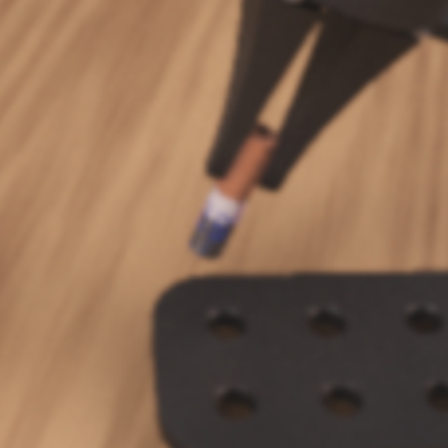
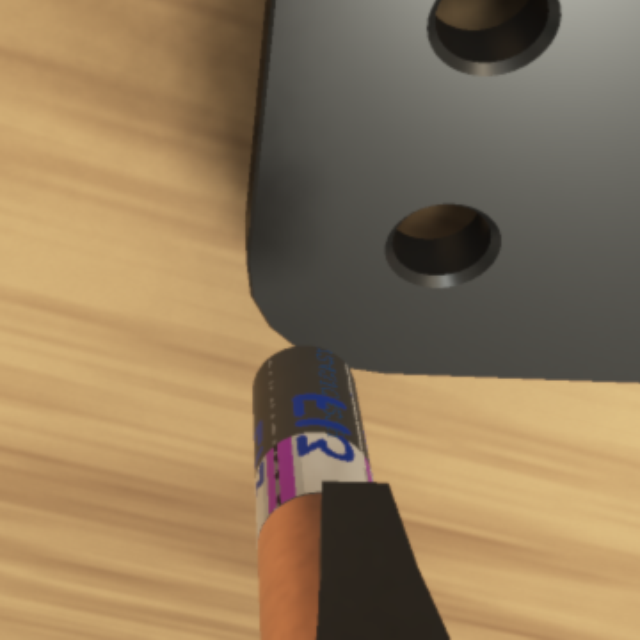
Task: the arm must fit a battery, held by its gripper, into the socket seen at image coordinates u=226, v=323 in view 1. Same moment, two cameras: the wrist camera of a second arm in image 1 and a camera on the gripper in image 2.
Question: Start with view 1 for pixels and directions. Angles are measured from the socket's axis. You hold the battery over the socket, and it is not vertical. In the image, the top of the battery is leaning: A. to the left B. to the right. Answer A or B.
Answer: B
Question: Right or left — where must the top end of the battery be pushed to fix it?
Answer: It must be pushed to the left.
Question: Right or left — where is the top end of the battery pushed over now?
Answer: It is pushed over to the right.
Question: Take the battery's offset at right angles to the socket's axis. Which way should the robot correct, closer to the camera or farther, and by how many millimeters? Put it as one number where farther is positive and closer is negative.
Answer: -14.9 mm
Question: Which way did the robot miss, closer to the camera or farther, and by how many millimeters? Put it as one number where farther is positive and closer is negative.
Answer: +14.9 mm
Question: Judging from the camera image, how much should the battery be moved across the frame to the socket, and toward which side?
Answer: 7.9 mm toward the right
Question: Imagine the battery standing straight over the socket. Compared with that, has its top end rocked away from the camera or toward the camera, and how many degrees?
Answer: Away from the camera, 4 degrees.
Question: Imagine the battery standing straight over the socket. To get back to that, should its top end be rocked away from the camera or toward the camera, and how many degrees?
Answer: Toward the camera, 4 degrees.
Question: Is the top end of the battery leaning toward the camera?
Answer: No
